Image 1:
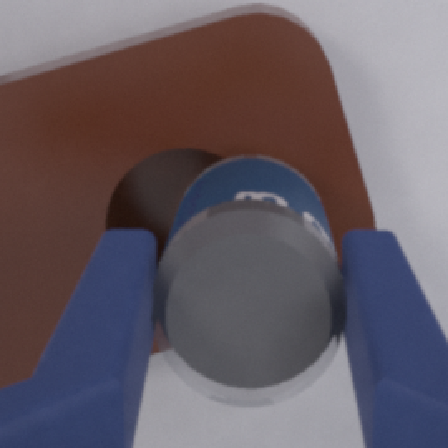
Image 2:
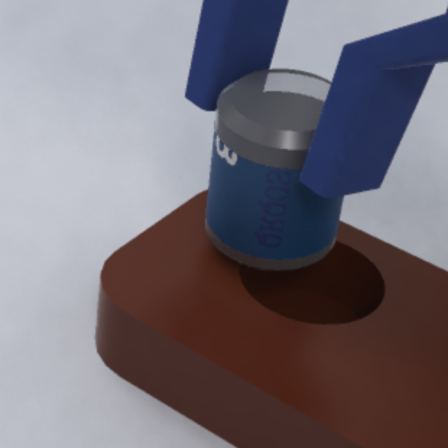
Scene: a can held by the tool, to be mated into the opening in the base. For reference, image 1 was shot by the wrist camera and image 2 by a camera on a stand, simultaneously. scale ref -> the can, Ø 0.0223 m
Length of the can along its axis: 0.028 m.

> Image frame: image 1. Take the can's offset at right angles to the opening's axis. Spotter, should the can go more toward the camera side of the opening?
No

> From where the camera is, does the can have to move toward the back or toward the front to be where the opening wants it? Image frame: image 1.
back

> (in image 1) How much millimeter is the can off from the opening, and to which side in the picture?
10.0 mm to the right

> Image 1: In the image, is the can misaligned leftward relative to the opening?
No

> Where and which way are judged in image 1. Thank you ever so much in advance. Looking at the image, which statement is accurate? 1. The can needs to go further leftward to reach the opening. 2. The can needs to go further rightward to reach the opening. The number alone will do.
1

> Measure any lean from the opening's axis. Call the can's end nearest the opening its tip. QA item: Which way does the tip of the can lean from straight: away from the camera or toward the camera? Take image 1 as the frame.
The tip leans 3° away from the camera.
